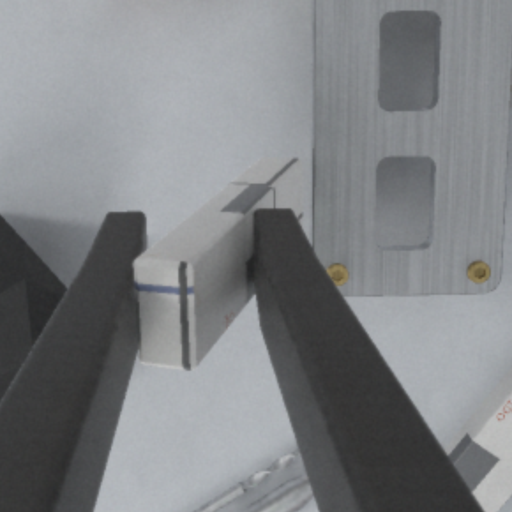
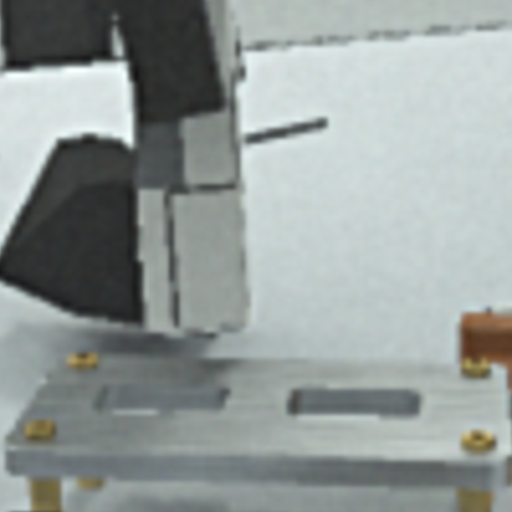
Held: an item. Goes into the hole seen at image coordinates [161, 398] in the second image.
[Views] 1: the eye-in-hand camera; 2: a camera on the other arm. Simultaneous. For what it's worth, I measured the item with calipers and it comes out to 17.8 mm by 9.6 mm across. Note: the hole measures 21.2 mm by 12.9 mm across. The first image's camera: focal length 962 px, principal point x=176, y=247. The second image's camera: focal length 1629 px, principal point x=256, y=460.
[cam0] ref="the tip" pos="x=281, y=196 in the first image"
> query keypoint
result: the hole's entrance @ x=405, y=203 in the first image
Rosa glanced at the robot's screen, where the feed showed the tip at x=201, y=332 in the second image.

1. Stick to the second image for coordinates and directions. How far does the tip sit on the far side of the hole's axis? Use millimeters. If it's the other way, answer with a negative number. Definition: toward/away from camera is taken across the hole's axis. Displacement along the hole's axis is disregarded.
+26.5
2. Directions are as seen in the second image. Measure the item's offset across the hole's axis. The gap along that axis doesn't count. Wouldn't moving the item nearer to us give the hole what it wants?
Yes
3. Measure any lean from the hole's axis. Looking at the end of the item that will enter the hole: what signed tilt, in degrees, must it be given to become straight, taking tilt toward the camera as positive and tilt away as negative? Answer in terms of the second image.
-20°
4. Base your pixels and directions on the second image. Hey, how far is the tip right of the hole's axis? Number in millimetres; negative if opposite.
+7.1
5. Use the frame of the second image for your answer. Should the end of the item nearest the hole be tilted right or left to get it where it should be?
left
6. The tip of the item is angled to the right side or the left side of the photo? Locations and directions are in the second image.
It is angled to the right side.
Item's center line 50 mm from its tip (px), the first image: x=209, y=270
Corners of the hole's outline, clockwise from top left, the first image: x=376, y=156, x=436, y=155, x=432, y=249, x=374, y=251
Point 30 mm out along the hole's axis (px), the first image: x=438, y=232
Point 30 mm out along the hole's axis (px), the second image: x=153, y=215
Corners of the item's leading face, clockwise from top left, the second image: x=152, y=334, x=243, y=328, x=248, y=329, x=160, y=335
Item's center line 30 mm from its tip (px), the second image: x=189, y=159
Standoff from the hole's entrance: 2.1 mm
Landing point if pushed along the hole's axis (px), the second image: x=201, y=343
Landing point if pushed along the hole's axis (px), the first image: x=281, y=194
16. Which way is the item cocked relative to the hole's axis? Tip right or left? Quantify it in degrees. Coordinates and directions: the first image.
Right, 19 degrees
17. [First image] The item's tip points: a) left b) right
b
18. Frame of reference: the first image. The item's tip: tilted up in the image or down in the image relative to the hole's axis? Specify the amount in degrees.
Up, 5 degrees
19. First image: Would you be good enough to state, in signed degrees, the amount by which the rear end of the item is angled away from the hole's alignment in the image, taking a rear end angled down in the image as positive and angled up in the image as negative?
+5°
